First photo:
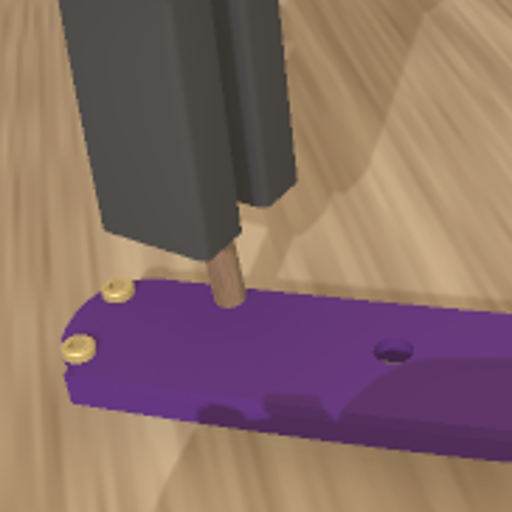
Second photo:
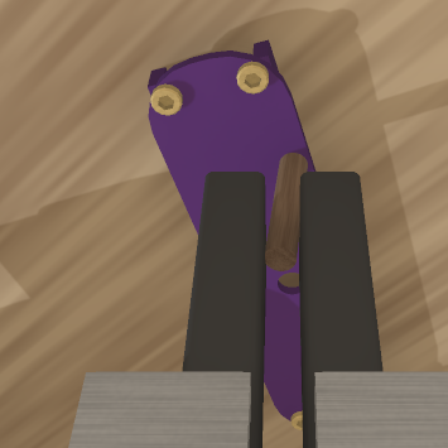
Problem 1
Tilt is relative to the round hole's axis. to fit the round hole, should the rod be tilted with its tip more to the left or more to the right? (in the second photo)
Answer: left

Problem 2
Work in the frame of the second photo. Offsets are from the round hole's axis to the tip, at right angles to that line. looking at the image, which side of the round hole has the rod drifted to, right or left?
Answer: right

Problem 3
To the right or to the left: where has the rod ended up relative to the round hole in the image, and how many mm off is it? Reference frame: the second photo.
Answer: To the right, 1 mm

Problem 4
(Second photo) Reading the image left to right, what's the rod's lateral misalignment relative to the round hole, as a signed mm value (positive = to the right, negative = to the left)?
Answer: +1 mm

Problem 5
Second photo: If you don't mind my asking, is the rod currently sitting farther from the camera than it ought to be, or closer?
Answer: closer

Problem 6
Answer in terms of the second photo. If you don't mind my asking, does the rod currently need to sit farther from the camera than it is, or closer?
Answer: farther

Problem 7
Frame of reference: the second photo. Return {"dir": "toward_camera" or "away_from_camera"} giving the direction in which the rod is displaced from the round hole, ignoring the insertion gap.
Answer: {"dir": "toward_camera"}
